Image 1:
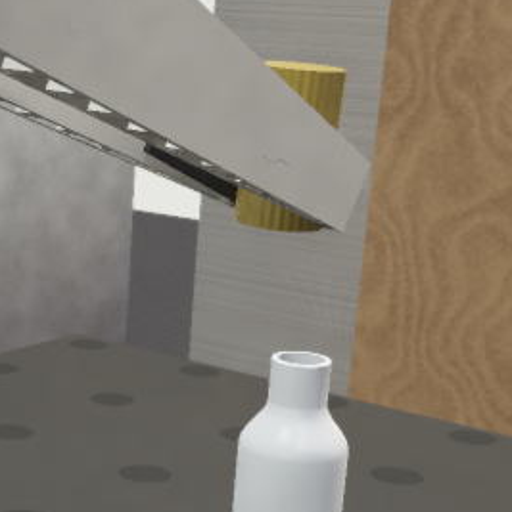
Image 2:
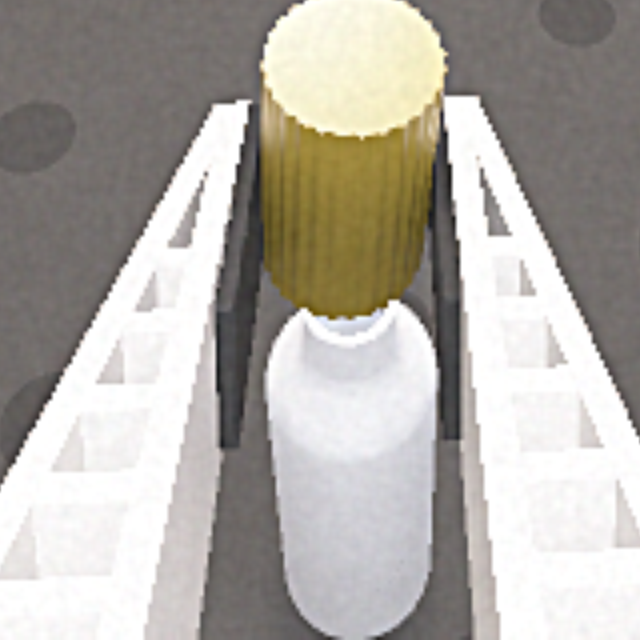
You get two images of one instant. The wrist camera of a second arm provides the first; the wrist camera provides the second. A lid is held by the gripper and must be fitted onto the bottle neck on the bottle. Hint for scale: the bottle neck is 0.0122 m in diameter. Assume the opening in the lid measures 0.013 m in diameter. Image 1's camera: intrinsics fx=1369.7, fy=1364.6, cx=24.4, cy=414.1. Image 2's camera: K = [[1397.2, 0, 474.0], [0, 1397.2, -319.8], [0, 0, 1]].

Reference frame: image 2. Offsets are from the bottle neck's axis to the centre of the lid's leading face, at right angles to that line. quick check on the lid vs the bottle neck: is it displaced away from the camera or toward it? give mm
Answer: toward the camera, 10 mm

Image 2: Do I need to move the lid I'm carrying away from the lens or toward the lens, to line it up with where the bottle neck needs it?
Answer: I need to move it away from the lens.

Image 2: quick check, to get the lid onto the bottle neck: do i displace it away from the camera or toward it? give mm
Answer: away from the camera, 10 mm

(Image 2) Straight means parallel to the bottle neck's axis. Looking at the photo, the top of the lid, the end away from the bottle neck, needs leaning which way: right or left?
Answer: left
